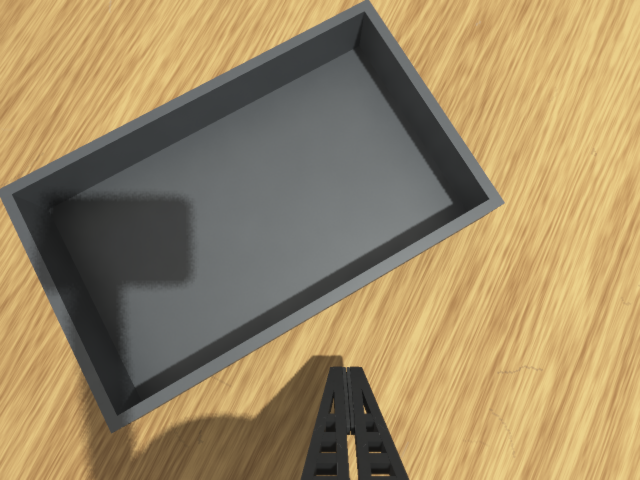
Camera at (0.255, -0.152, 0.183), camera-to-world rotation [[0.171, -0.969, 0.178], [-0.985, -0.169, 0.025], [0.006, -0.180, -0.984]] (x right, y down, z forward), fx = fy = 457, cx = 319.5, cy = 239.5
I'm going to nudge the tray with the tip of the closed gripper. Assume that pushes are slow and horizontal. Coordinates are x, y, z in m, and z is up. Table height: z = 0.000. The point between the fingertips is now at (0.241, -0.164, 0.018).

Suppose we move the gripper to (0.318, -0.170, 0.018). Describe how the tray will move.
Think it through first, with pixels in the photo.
The push goes from (345, 371) to (392, 165).
In the photo, it goes mostly up.
The center of mass is at (257, 208). Projected to the push's height, it's at (254, 202).
The push's line passes right of the center of mass.
Pushing up, right of the center of mass, turns it counterclockwise.
Answer: It slides, and turns counterclockwise by about 25° (seen from above).

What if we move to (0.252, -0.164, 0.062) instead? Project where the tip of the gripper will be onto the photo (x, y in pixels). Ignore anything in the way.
(363, 343)
